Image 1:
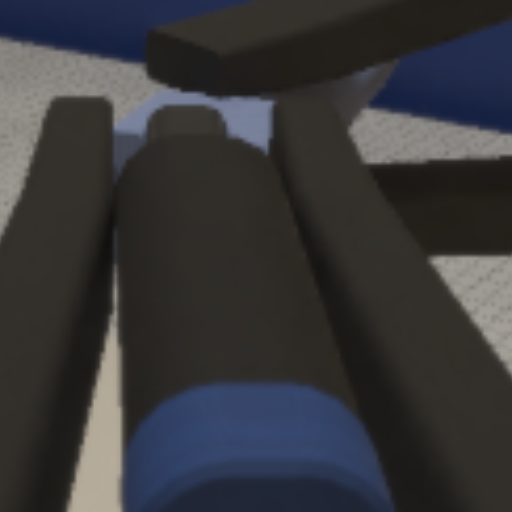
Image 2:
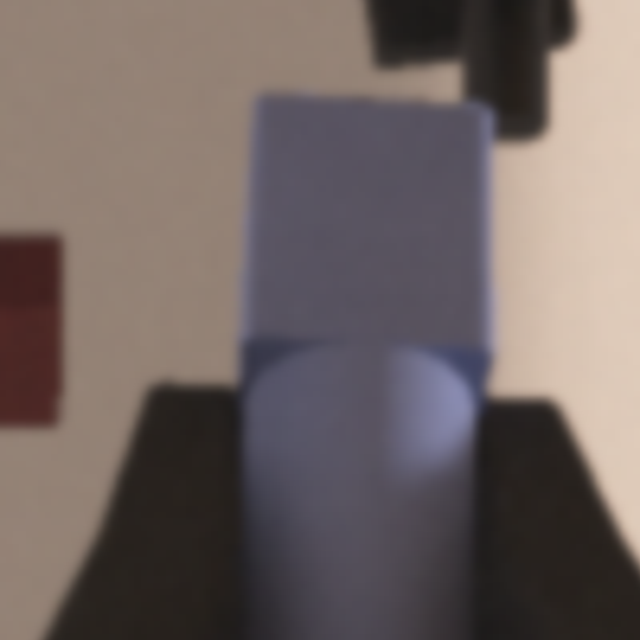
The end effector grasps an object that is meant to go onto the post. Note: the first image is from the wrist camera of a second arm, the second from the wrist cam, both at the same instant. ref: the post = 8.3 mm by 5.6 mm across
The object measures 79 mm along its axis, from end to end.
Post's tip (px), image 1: (186, 131)
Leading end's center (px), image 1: (181, 207)
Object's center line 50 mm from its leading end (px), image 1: (293, 93)
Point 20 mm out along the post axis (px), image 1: (176, 80)
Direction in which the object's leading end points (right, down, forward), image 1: [-0.27, 0.15, -0.95]
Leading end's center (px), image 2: (363, 171)
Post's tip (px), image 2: (504, 130)
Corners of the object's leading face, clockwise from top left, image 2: (253, 88), (494, 101), (463, 247), (242, 235)
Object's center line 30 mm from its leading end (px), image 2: (354, 593)
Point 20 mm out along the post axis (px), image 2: (498, 430)
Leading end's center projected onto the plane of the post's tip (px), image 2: (365, 124)
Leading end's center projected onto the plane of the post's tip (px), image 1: (183, 218)
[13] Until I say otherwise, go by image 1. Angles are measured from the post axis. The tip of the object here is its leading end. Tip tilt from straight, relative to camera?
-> 4° toward the camera.
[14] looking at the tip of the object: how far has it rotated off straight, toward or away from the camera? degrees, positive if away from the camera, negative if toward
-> -4°
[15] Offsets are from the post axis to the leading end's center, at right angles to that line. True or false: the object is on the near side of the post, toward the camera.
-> False
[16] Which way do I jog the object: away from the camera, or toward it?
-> toward
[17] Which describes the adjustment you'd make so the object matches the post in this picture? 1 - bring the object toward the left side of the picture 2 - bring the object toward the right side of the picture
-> 2
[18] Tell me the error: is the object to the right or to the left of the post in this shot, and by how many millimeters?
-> To the left, 1.7 millimeters
